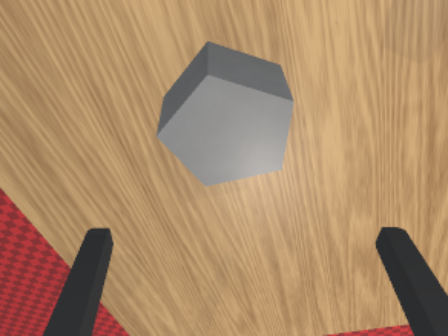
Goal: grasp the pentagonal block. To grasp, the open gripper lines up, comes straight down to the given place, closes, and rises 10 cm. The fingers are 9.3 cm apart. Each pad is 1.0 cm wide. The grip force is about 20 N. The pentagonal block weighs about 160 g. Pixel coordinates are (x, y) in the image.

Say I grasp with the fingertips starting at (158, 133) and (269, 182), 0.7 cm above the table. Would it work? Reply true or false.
false
